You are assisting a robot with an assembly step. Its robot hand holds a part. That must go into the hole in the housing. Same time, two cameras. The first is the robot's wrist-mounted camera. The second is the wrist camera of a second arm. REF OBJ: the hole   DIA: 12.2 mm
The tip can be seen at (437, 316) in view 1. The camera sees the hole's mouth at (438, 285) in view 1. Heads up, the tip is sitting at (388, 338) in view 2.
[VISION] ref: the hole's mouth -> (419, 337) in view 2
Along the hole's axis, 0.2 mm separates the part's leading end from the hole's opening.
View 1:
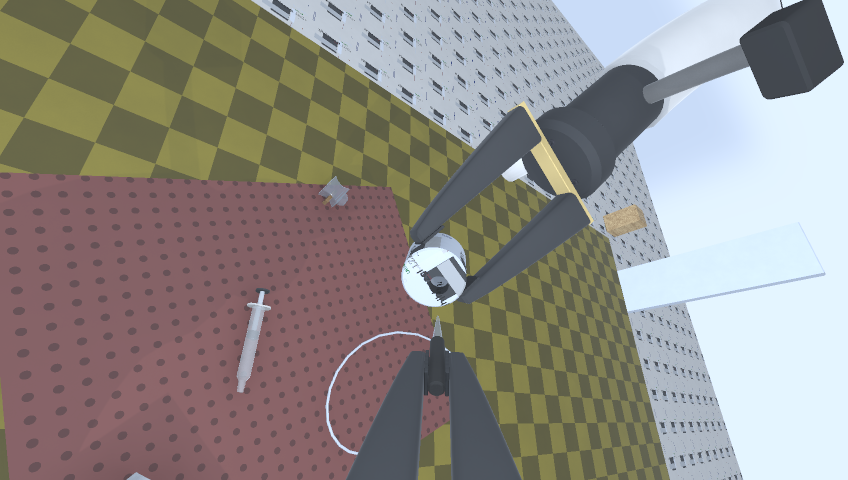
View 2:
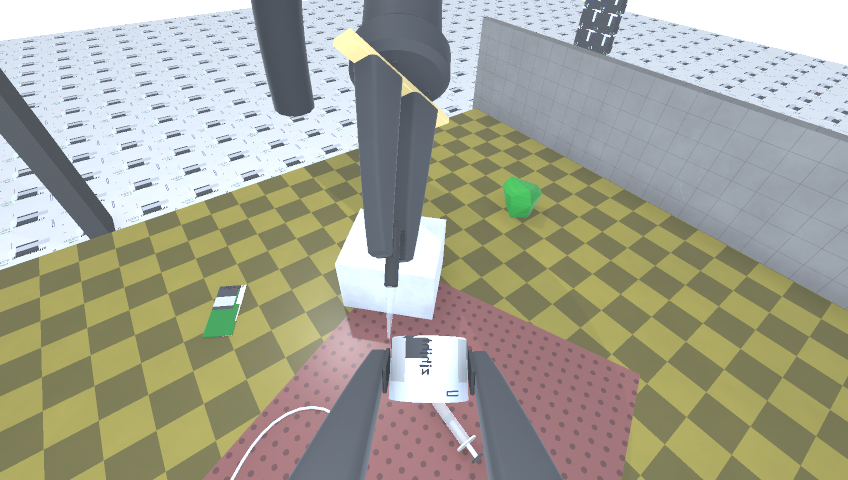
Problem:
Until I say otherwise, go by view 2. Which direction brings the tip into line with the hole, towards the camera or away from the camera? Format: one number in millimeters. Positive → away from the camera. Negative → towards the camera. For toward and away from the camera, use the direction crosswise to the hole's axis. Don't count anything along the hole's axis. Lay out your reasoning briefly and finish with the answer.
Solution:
View 2: tip at (388, 338), hole at (419, 337)
View 1: tip at (437, 316), hole at (438, 285)
Let g be the gap along the axis, d the offset away from view 2's camera, and s the offset to the right in view 2
s ≈ -16.5 mm
In view 2 it looks -0.6 mm out along the axis: 1.0 g - 0.06 d = -0.6
In view 1 it looks 1.7 mm across the axis (right is positive): -0.72 d - 0.7 s = 1.7
Solving: g = 0.2 mm, d = 13.7 mm
=> -13.7

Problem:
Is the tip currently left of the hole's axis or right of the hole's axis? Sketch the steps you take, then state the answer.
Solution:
Tip at (388, 338), hole at (419, 337)
Gap along the axis ≈ 0.2 mm
Pushed straight in, it lands at (388, 338)
Its miss has a component of 30.4 px left
Scale that way ≈ 1.84 px/mm
Offset = 30.4 / 1.84 = 16.5 mm
=> Left

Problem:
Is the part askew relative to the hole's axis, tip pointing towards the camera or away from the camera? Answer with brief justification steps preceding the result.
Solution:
Tip at (388, 338)
50 mm back along its center line: (392, 251)
If it were straight, that would be at (392, 252)
The difference has a component of 1.4 px towards the camera
At about 0.47 px/mm, that's 1.4 / 0.47 = 3.0 mm
Its back end leans asin(3.0 / 50) = 3° that way, so its tip points away from the camera
=> Away
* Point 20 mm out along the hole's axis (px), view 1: (436, 301)
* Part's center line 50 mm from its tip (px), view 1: (436, 364)
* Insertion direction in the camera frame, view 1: [0.09, -0.33, 0.94]
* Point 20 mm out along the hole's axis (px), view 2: (419, 299)
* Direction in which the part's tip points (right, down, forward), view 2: [-0.02, 0.97, -0.26]
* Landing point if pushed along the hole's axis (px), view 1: (437, 316)
